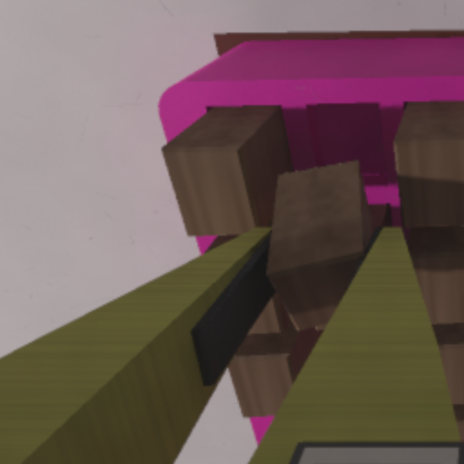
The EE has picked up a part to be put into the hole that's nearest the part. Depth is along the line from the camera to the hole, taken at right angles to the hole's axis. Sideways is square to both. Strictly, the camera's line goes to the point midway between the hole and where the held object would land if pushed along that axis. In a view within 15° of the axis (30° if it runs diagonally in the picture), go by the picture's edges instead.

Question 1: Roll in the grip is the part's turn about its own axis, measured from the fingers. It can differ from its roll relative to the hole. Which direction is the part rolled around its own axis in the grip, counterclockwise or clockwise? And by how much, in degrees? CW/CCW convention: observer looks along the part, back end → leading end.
Clockwise, 4 degrees
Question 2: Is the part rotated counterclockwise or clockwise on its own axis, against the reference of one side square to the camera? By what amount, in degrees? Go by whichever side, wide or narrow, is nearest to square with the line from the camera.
Counterclockwise, 10 degrees
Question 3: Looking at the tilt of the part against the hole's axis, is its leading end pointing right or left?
Left
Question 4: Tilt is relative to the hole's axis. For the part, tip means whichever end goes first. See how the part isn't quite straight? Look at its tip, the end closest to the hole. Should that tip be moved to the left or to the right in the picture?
Right
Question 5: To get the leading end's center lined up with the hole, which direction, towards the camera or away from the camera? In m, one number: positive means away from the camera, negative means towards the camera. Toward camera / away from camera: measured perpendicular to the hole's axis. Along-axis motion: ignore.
-0.0053
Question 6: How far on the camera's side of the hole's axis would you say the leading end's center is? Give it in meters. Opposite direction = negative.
-0.0053
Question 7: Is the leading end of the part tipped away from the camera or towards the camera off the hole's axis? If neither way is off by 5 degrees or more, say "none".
Towards
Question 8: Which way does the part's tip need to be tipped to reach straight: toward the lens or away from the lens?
Away from the lens, by 9°.
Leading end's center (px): (329, 196)
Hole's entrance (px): (348, 146)
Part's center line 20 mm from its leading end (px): (328, 277)
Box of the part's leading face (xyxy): [283, 160, 368, 229]
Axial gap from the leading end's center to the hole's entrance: 0.0138 m
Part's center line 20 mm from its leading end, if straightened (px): (296, 261)
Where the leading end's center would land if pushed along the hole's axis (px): (345, 163)
